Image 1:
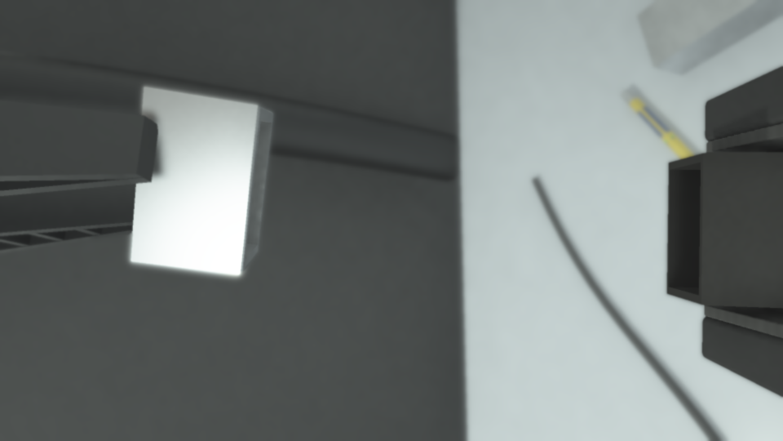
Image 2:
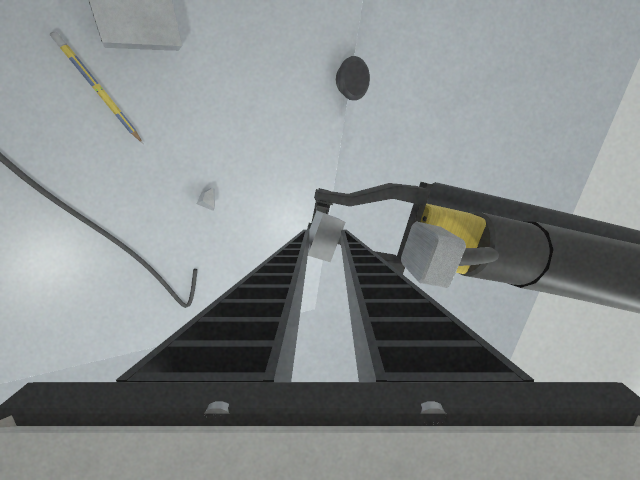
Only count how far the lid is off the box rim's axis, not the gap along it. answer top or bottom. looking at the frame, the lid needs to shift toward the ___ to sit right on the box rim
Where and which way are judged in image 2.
bottom
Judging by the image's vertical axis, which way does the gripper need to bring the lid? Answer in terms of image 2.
Down
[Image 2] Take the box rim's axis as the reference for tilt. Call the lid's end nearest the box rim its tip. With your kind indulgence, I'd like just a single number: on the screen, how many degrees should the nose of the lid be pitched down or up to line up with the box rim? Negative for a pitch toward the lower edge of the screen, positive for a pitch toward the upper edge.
+3°
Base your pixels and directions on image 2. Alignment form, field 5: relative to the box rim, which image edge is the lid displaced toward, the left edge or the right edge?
Right edge
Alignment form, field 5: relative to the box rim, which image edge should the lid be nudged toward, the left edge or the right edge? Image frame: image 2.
Left edge
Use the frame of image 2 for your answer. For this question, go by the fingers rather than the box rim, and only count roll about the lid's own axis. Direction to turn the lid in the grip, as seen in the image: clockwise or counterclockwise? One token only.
counterclockwise
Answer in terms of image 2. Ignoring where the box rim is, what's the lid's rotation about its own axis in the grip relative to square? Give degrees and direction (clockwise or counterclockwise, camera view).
21° clockwise
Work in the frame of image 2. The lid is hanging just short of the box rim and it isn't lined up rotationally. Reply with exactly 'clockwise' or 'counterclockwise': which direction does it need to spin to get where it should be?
counterclockwise
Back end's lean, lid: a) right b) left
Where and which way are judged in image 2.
a
